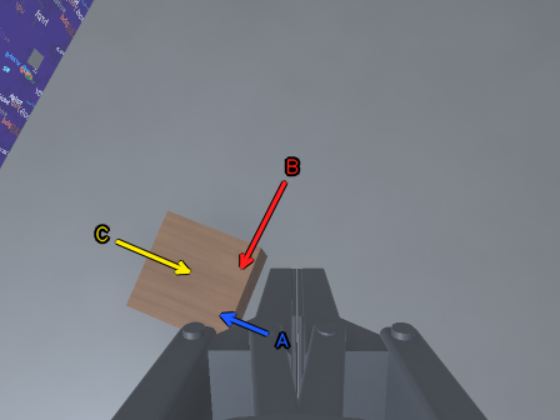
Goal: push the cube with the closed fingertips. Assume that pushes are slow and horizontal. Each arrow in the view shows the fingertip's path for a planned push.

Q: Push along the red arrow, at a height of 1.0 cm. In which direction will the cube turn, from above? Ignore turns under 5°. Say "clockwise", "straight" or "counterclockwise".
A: clockwise

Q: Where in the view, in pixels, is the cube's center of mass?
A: (204, 278)

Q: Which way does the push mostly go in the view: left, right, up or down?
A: down

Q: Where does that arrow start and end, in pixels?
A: From (284, 182) to (242, 266)
